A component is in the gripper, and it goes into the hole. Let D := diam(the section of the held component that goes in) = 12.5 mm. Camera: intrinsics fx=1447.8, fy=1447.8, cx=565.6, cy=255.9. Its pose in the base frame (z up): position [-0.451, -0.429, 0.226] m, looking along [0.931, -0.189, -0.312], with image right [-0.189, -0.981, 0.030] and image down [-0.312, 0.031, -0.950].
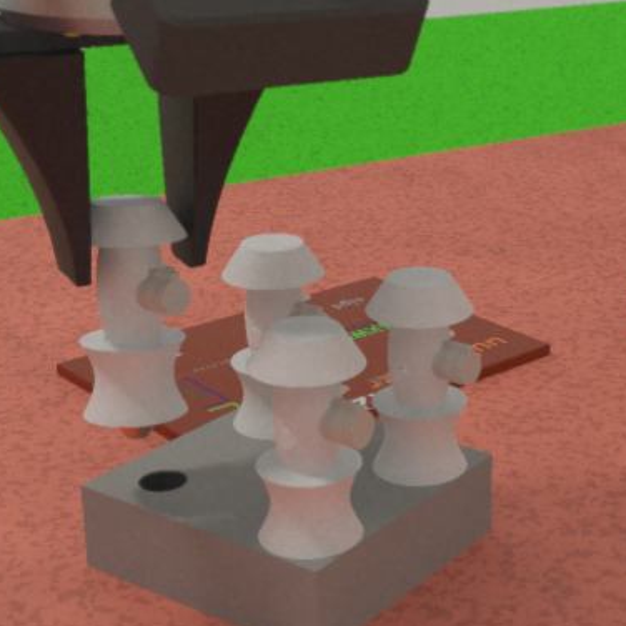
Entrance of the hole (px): (163, 480)
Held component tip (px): (137, 435)
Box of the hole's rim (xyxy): [140, 470, 185, 490]
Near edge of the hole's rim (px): (163, 490)
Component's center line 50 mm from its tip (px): (129, 263)
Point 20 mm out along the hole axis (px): (159, 418)
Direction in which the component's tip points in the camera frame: [-0.02, 0.98, 0.21]
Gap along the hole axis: 0.019 m
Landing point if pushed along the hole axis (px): (141, 495)
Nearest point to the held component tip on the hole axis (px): (159, 422)
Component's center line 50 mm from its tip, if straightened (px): (125, 269)
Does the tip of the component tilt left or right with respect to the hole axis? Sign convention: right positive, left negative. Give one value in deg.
-1
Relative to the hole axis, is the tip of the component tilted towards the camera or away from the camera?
Towards
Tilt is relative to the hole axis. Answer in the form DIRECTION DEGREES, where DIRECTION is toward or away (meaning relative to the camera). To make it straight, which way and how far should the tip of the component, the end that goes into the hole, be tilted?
away 6
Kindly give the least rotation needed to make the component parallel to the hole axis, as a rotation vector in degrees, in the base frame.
[-1, -6, 0]
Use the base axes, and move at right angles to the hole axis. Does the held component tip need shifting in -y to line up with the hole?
Yes
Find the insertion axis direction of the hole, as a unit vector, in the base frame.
[0.00, 0.00, -1.00]
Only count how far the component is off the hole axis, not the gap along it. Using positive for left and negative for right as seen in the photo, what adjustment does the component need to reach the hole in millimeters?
-6 mm
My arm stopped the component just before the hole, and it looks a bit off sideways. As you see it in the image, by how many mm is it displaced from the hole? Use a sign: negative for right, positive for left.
+6 mm
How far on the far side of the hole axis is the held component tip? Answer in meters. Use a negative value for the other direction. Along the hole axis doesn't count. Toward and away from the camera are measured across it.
-0.008
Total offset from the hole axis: 0.010 m
